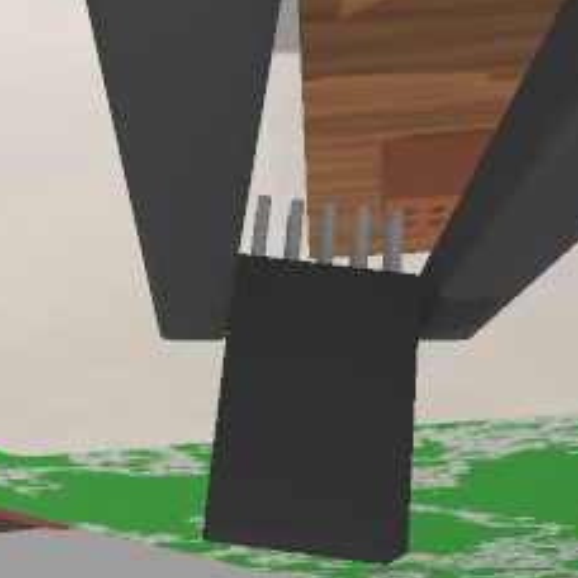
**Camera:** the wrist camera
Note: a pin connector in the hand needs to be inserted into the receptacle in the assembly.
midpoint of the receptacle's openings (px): [466, 215]
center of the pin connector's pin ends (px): [328, 213]
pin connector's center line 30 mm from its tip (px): [305, 490]
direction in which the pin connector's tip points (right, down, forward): [0.13, -0.93, 0.35]
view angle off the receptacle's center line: 64°
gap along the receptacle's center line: 7.8 mm
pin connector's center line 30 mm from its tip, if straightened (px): [346, 492]
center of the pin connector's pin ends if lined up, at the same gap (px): [473, 273]
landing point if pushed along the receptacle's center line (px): [324, 149]

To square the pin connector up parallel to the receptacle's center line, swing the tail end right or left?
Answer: right

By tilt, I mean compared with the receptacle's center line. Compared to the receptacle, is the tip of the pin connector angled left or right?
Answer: Right.

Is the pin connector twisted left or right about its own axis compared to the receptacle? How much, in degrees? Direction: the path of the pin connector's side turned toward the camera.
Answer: right, 8°

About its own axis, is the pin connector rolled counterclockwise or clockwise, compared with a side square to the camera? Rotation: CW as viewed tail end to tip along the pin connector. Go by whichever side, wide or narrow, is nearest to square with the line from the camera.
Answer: clockwise

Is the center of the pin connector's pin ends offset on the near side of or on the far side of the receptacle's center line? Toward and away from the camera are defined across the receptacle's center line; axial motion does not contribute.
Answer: near side
